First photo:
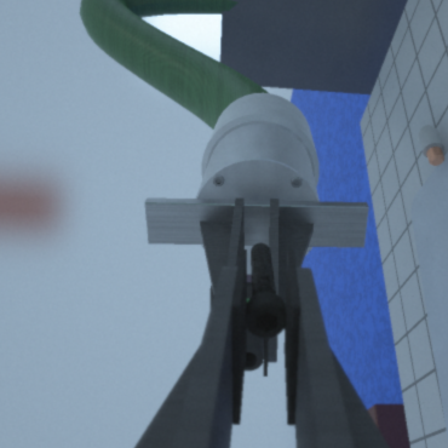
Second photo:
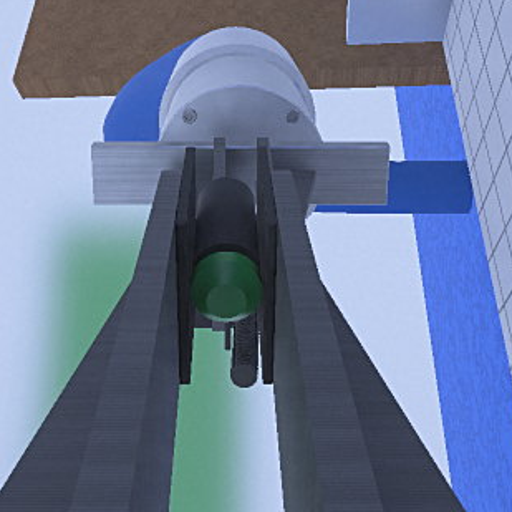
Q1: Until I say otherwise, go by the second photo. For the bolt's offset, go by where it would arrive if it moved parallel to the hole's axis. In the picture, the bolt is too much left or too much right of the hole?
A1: Too much right

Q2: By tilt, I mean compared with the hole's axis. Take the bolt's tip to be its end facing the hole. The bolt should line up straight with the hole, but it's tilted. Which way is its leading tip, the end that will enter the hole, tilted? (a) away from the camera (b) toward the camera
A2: b

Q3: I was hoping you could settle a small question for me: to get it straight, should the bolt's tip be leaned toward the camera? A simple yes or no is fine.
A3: No

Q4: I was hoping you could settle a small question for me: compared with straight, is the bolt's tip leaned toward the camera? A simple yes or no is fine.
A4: Yes

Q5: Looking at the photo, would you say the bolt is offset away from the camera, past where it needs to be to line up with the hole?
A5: Yes

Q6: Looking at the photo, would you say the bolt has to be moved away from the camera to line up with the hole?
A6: No

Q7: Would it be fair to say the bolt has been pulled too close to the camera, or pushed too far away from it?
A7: pushed

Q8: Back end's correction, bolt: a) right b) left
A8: b
